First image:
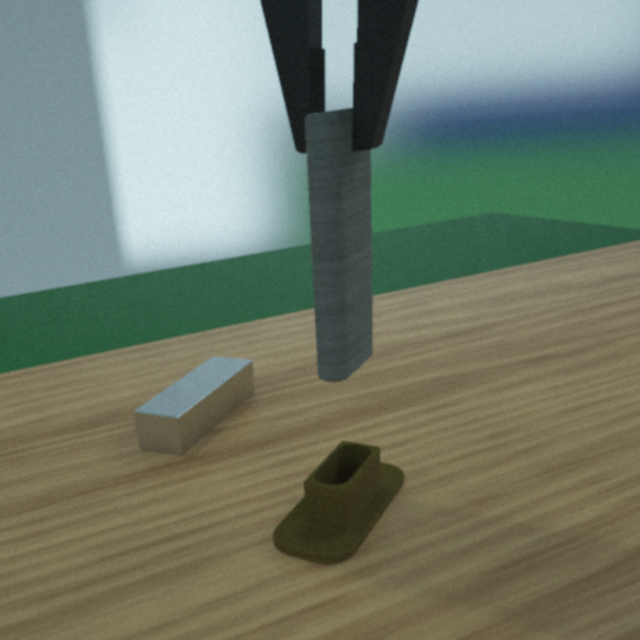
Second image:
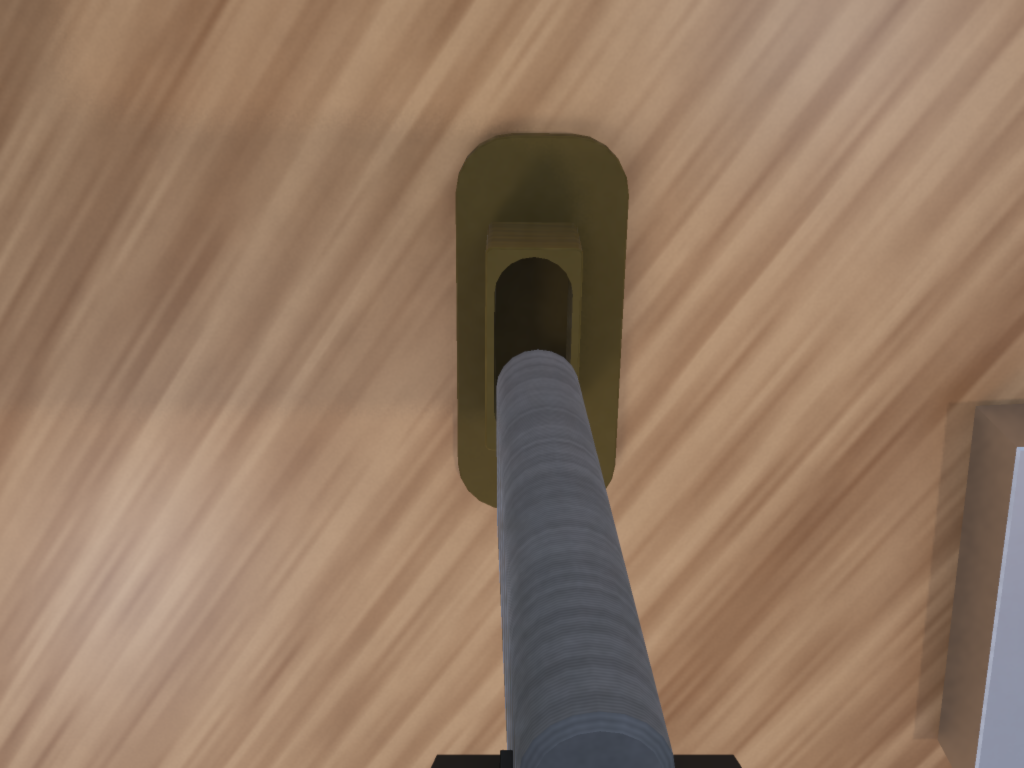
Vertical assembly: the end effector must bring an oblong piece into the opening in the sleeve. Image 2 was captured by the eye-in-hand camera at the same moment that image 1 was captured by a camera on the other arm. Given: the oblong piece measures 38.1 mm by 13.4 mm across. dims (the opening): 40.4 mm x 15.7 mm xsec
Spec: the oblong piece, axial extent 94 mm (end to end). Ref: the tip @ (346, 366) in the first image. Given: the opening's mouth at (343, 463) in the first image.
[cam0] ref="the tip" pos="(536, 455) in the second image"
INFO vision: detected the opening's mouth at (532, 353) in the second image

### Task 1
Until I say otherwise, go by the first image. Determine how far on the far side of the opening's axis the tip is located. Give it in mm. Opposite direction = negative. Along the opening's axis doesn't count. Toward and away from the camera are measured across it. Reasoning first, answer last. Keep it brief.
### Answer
The first image: tip at (346, 366), opening at (343, 463)
The second image: tip at (536, 455), opening at (532, 353)
Let g be the gap along the axis, d the offset away from the first image's camera, and s the offset to the right in the first image
s ≈ 0.6 mm
In the first image it looks 40.1 mm out along the axis: 0.88 g + 0.47 d = 40.1
In the second image it looks 17.0 mm out along the axis: 0.34 g + 0.89 d + 0.3 s = 17.0
Solving: g = 44.6 mm, d = 1.9 mm
Final answer: 1.9
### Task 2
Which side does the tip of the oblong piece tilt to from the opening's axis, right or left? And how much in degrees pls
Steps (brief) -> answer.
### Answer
Tip at (346, 366)
50 mm back along its center line: (342, 240)
If it were straight, that would be at (347, 240)
The difference has a component of 5.2 px left
At about 2.7 px/mm, that's 5.2 / 2.7 = 1.9 mm
Its back end leans asin(1.9 / 50) = 2° that way, so its tip points right
Final answer: 2° right
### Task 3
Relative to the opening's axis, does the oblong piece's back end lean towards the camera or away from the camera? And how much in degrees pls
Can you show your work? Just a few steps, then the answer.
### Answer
If it were straight, the oblong piece would be seen about 70° from end-on
It's seen about 70° from end-on
Its back end leans 70 - 70 = 0°
Final answer: 0°
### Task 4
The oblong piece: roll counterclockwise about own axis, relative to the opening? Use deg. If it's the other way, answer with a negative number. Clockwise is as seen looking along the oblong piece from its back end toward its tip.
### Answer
1
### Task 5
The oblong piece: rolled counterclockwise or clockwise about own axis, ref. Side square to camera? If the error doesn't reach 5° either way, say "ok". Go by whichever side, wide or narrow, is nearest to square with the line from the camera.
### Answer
clockwise
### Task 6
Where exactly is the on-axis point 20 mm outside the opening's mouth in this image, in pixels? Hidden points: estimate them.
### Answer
(344, 422)
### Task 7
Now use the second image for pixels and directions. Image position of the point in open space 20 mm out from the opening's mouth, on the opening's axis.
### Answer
(534, 390)
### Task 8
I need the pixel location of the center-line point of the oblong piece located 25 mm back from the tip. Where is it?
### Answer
(546, 526)
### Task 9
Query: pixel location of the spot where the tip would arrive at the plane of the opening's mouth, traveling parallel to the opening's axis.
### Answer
(532, 362)
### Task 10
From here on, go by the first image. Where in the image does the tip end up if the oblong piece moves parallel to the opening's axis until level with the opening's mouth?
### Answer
(345, 461)
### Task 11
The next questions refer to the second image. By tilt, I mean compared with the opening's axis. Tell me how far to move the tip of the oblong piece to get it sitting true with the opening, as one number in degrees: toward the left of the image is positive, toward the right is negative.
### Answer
-2°
